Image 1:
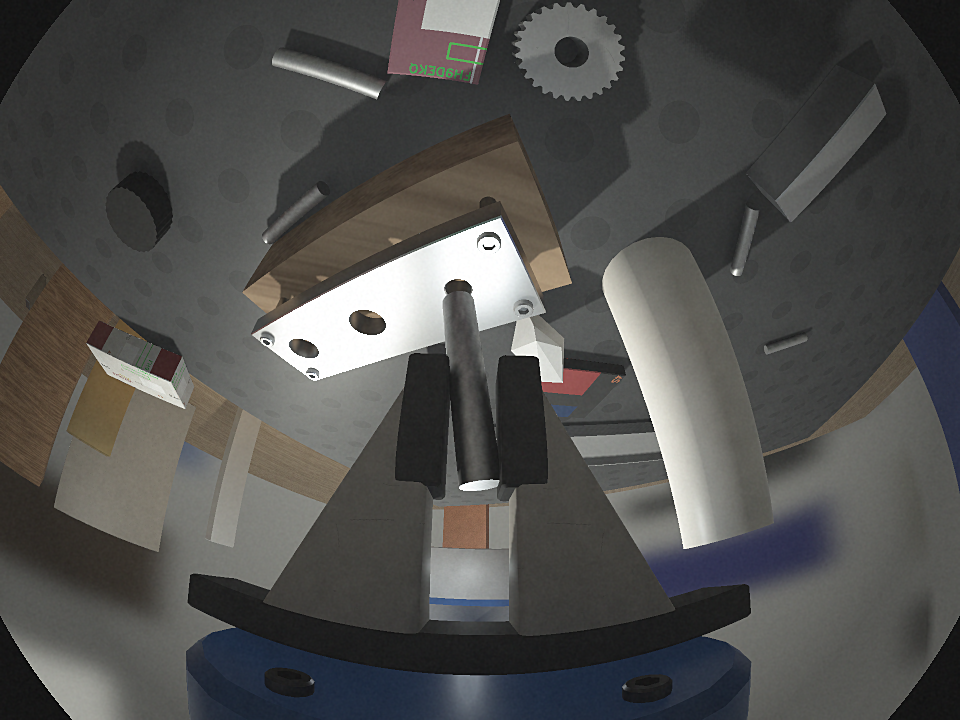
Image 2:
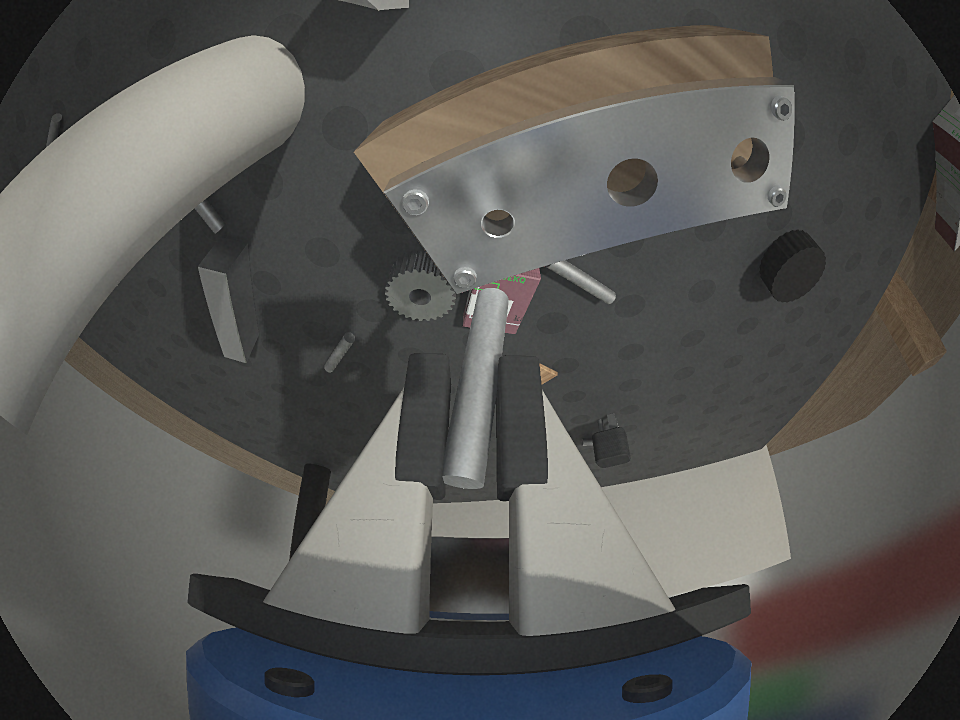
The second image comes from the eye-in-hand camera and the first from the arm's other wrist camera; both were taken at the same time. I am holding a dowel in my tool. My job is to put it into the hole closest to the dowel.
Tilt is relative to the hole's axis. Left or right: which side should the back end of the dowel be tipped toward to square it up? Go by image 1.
Left

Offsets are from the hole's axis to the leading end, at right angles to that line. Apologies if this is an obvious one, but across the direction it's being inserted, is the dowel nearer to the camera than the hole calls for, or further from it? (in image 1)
nearer

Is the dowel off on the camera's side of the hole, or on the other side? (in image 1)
the camera's side
